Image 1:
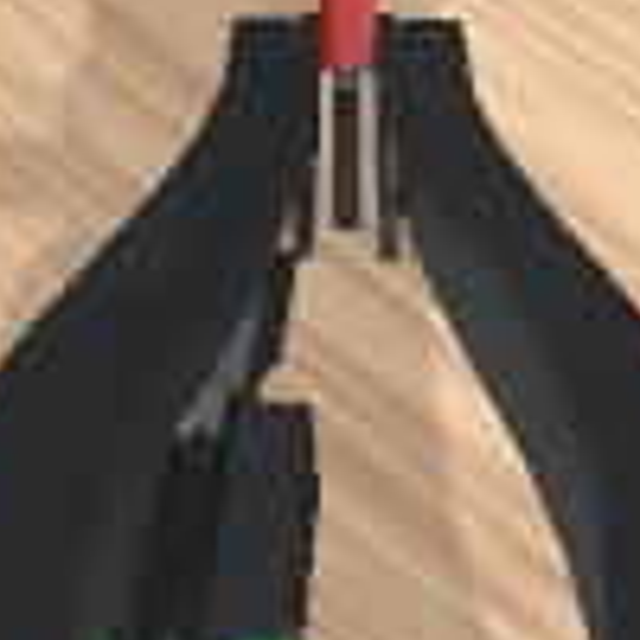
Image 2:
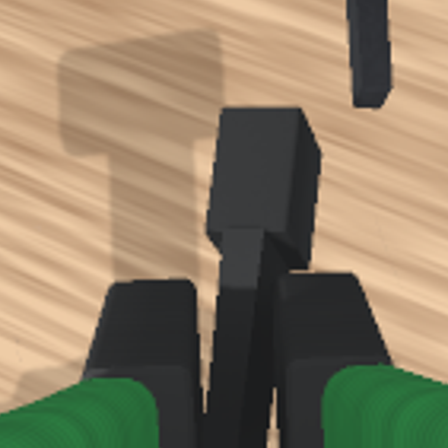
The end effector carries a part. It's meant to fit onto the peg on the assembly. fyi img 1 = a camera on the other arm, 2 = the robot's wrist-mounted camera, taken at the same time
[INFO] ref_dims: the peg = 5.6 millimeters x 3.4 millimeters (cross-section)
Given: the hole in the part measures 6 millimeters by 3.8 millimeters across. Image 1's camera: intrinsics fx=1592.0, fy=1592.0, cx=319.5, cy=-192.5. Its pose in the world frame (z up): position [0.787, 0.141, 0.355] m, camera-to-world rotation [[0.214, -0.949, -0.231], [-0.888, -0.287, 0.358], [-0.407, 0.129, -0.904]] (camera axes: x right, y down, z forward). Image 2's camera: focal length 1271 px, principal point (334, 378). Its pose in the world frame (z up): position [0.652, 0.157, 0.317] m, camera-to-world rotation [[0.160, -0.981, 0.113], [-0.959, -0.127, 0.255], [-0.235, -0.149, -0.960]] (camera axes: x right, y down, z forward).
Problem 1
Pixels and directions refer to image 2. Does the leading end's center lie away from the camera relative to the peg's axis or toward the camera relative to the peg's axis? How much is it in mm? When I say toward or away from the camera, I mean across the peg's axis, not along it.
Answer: Toward, 3 mm
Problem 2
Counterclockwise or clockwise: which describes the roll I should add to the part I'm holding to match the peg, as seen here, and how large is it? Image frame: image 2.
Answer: Clockwise, 20°.
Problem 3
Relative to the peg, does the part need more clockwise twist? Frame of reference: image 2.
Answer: Yes.
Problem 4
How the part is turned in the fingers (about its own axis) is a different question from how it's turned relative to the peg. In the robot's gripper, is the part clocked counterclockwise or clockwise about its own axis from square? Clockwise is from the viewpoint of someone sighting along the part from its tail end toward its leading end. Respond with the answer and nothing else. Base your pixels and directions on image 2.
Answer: Counterclockwise
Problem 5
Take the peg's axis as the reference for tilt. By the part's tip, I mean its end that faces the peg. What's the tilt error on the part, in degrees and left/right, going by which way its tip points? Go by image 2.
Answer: 9° right
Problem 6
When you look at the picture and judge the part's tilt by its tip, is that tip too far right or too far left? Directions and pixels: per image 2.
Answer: The tip is too far right.
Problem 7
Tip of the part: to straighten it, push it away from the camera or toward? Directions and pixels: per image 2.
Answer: Toward
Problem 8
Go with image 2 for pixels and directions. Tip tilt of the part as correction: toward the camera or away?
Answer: As correction, the tip should be tilted 7° toward the camera.
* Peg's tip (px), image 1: (346, 222)
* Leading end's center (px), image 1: (252, 254)
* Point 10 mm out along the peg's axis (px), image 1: (345, 302)
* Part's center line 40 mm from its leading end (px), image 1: (193, 573)
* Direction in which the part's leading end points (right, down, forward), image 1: [0.18, -0.98, -0.07]
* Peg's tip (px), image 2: (372, 100)
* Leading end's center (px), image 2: (273, 129)
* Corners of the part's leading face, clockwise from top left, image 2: (219, 105), (302, 104), (323, 153), (246, 152)
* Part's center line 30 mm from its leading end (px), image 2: (239, 406)
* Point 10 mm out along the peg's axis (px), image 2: (379, 190)
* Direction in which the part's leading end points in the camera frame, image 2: [0.10, -0.96, 0.27]
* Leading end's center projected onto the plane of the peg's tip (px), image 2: (271, 96)
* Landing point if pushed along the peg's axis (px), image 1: (252, 225)
